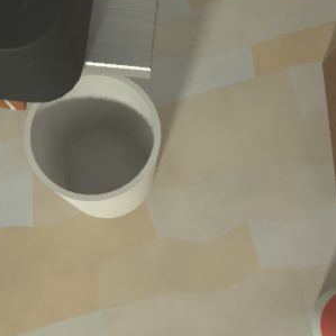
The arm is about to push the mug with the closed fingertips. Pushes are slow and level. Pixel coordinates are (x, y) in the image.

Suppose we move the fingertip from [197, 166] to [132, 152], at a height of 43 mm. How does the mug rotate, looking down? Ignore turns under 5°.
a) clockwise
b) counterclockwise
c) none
c
